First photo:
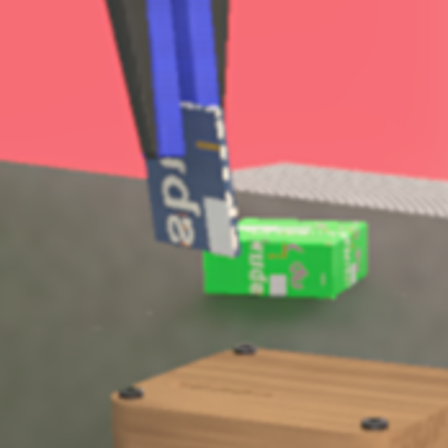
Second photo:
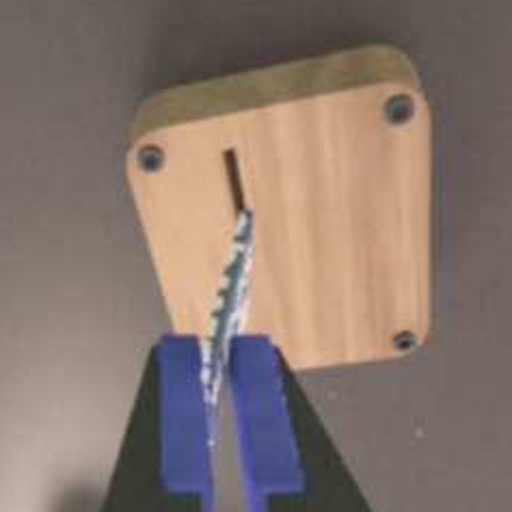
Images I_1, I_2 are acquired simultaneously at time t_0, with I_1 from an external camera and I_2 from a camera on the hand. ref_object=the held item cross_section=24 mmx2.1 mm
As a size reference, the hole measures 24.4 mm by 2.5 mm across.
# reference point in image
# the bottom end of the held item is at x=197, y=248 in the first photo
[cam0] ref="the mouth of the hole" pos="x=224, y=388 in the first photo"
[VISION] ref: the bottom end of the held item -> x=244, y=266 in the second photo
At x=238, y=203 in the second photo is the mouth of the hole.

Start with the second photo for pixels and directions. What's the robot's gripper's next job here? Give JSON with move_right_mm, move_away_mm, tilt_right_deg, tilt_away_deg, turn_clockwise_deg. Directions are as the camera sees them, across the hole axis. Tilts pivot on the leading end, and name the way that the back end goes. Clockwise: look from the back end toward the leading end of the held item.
{"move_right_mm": -0.8, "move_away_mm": 6.9, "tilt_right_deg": 11, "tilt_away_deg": -2, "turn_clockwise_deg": -13}
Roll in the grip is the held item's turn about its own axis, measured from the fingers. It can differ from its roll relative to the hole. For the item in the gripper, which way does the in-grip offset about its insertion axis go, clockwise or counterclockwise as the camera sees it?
counterclockwise
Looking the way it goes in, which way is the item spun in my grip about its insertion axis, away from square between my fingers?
Counterclockwise
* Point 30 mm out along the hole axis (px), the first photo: x=220, y=251
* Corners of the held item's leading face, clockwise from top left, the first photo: x=155, y=241, x=162, y=238, x=241, y=254, x=234, y=257
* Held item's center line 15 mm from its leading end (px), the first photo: x=188, y=181
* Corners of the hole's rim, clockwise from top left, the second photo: x=222, y=151, x=234, y=149, x=253, y=249, x=242, y=251
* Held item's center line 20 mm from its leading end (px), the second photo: x=222, y=347
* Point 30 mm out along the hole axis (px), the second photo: x=240, y=297
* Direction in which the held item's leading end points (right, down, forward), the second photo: [0.26, -0.75, 0.61]
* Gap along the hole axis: 30.0 mm
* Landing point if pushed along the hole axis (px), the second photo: x=242, y=173
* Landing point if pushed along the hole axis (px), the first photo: x=202, y=383
